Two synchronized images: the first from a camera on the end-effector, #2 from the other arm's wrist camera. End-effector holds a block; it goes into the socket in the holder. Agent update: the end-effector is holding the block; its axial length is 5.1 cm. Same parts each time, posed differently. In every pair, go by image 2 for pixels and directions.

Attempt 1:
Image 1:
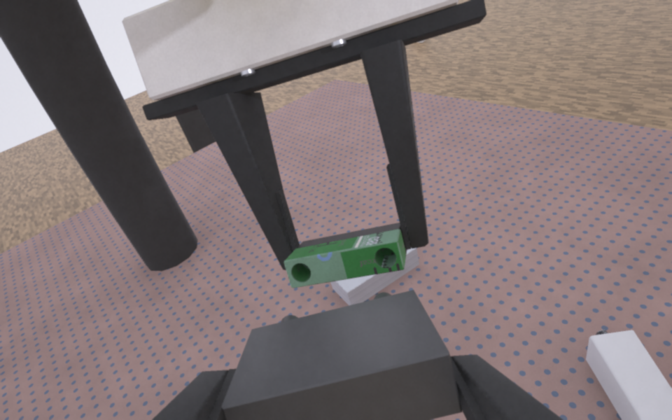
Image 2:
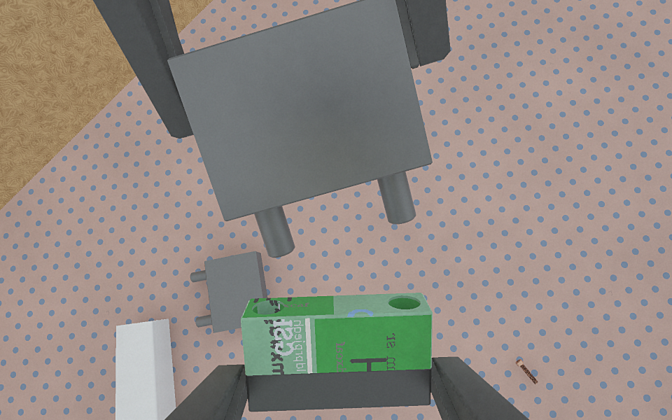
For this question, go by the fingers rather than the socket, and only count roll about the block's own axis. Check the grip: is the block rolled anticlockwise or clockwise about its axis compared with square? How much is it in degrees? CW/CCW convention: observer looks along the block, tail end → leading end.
Anticlockwise, 11°

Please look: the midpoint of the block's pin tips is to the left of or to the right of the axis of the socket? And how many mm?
Right, 2 mm

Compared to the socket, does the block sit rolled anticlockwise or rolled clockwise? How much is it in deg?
Clockwise, 1°

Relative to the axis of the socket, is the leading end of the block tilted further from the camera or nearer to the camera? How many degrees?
Further, 1°

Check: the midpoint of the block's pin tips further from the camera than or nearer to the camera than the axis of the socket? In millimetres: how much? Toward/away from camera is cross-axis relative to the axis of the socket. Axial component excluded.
Further, 12 mm
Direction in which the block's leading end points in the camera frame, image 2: [0.27, 0.94, 0.22]

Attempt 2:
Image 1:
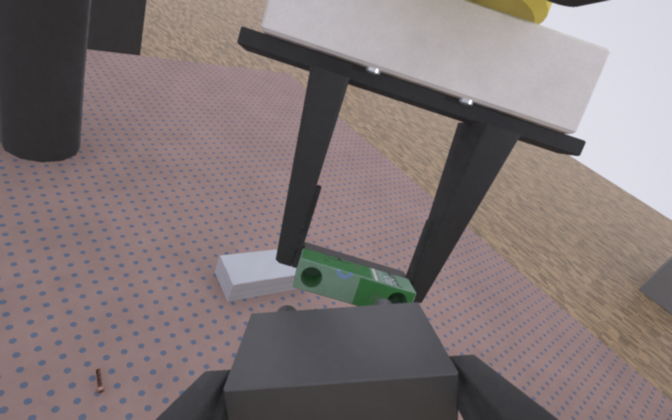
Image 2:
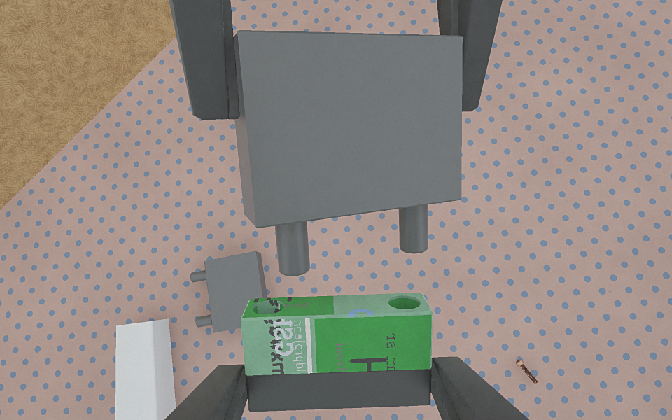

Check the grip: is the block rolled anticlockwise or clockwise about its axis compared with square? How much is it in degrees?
0°

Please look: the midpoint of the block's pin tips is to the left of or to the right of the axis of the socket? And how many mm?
Right, 5 mm

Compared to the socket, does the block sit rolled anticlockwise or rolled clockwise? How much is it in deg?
Anticlockwise, 21°

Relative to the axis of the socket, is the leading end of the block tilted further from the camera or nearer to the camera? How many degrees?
Nearer, 1°

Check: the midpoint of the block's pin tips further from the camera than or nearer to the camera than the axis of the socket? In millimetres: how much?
Further, 6 mm
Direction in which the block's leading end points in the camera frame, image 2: [0.05, 0.98, 0.20]
